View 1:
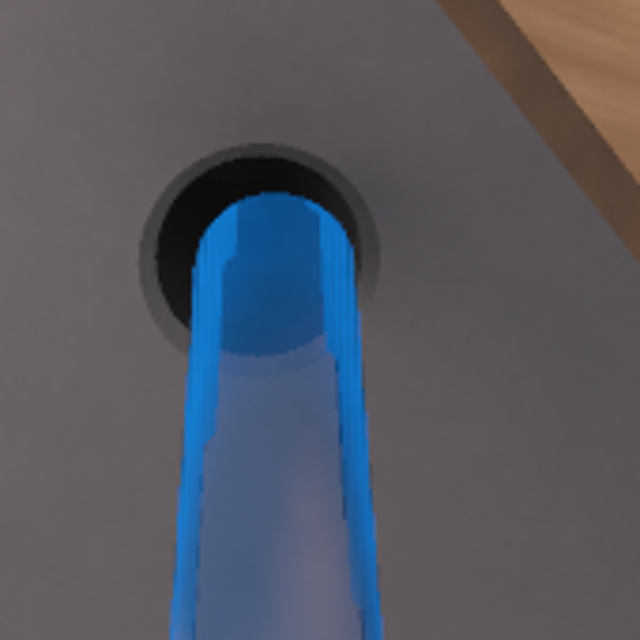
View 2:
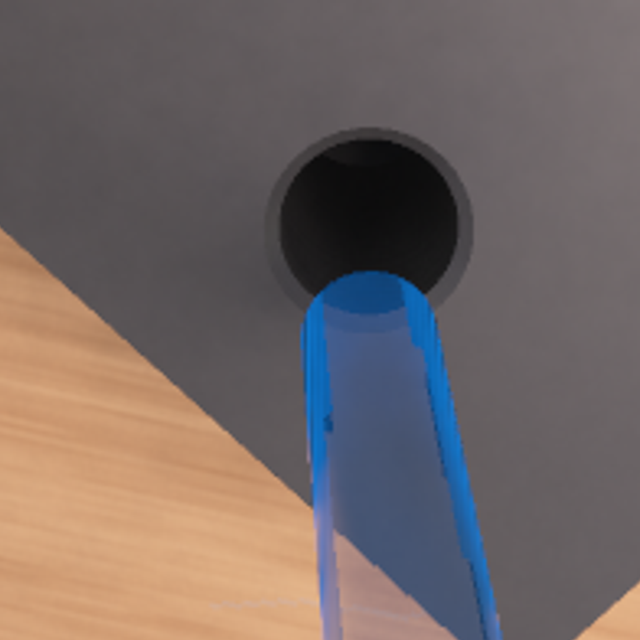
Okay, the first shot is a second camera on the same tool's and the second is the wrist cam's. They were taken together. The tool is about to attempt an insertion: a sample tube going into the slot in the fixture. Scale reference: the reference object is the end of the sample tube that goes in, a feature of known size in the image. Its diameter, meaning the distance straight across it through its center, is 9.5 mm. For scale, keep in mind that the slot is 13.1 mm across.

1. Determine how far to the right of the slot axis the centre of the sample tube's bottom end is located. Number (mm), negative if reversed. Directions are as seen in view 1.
0.9

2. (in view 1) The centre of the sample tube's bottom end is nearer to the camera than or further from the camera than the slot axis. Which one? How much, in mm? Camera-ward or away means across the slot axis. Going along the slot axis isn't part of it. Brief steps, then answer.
View 1: tip at (274,267), slot at (259,262)
View 2: tip at (368,333), slot at (368,232)
Let g be the gap along the axis, d the offset away from view 1's camera, and s the offset to the right in view 1
s ≈ 0.9 mm
In view 1 it looks 0.4 mm out along the axis: 0.31 g + 0.95 d - 0.01 s = 0.4
In view 2 it looks 6.8 mm out along the axis: 0.29 g - 0.94 d + 0.19 s = 6.8
Solving: g = 11.8 mm, d = -3.4 mm
Final answer: 3.4 mm nearer

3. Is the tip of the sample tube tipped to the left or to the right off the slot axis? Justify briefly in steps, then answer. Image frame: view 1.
Tip at (274,267)
50 mm back along its center line: (275,610)
If it were straight, that would be at (315,609)
The difference has a component of 39.8 px to the left
At about 22.07 px/mm, that's 39.8 / 22.07 = 1.8 mm
Its tail end leans asin(1.8 / 50) = 2° that way, so its tip points to the right
Final answer: right

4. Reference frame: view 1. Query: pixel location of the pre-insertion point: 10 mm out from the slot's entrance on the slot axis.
(264,314)

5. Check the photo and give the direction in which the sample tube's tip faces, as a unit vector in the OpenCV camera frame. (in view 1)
[0.05, -0.49, 0.87]

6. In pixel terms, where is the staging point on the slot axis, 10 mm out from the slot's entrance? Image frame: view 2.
(370,276)

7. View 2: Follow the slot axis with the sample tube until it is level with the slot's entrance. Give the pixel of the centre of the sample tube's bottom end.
(367,279)

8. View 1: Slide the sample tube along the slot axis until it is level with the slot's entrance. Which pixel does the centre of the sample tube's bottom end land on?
(267,208)

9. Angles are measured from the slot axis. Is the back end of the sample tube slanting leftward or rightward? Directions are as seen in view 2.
It slants rightward.

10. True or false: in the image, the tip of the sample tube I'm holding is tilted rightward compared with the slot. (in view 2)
False
